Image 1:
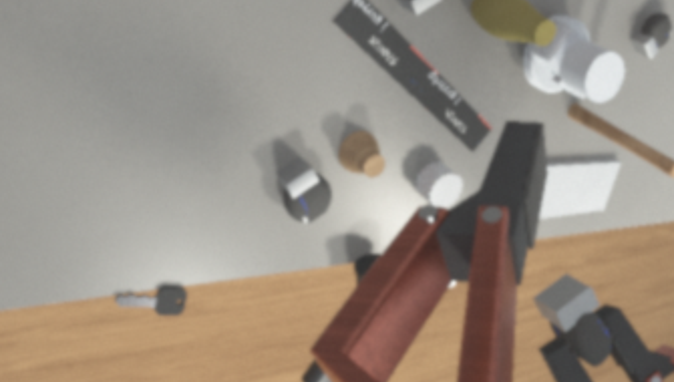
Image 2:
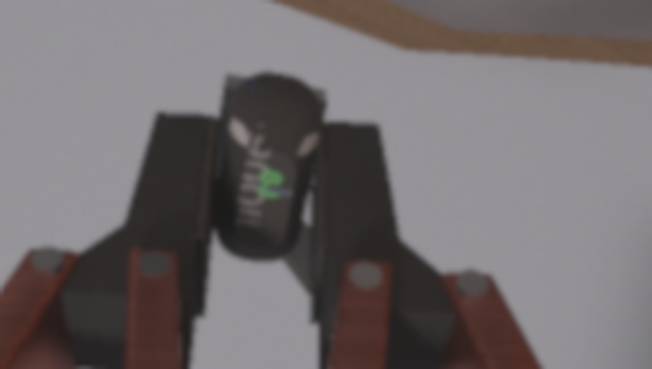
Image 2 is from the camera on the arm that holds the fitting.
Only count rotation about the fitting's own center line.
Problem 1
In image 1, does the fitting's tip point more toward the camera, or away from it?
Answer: Toward

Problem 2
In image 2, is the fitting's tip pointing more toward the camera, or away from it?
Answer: Away

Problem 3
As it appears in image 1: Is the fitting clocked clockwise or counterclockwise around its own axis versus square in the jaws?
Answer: Counterclockwise

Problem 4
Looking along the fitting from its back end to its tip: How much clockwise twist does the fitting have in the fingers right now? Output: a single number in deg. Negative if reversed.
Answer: 6
